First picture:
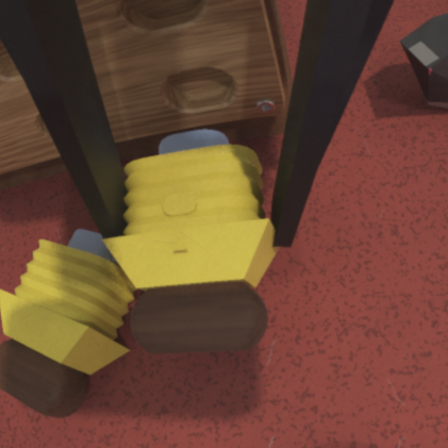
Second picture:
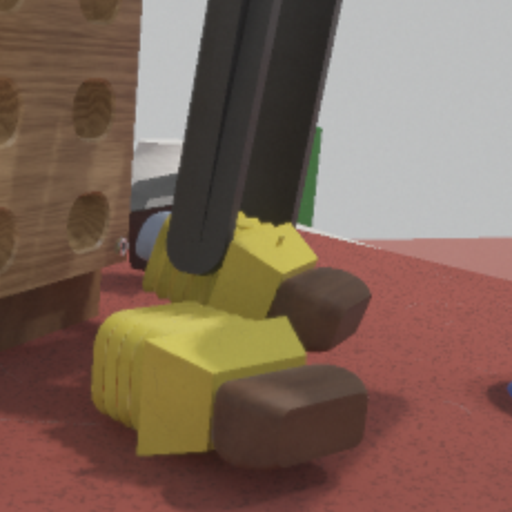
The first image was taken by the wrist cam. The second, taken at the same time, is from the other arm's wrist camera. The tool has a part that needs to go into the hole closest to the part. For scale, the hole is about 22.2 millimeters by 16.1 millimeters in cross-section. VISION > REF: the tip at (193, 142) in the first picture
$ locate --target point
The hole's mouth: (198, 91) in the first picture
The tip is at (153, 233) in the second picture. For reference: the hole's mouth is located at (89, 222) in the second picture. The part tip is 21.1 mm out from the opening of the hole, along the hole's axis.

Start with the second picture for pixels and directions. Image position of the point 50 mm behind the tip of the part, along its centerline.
(323, 309)
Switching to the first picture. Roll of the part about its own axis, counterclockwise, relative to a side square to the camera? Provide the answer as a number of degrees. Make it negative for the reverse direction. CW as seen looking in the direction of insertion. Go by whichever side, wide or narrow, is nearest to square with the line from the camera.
17
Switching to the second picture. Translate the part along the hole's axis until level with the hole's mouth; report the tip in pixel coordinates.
(88, 224)
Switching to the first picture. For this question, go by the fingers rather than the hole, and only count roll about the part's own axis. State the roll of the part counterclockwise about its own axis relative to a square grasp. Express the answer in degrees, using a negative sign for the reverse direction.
14
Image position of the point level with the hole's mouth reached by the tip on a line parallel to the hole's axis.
(198, 92)
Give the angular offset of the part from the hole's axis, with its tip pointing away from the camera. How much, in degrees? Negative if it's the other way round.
-14
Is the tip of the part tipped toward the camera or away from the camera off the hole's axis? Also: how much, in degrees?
toward, 14 degrees
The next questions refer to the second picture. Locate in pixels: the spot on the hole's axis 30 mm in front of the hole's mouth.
(182, 235)
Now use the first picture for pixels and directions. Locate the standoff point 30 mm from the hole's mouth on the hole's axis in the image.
(190, 165)
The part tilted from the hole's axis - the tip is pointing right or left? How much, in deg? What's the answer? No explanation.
left, 6 degrees
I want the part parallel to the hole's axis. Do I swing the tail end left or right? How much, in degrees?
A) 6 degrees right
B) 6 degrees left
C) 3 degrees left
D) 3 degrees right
B
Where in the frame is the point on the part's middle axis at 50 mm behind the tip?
(199, 323)
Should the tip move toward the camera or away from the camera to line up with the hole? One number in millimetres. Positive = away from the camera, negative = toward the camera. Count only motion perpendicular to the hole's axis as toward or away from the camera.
-0.6
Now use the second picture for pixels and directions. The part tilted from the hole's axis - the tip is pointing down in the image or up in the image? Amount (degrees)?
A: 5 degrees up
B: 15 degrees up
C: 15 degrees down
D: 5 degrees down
B
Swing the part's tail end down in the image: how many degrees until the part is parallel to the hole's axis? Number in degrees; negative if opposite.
-15
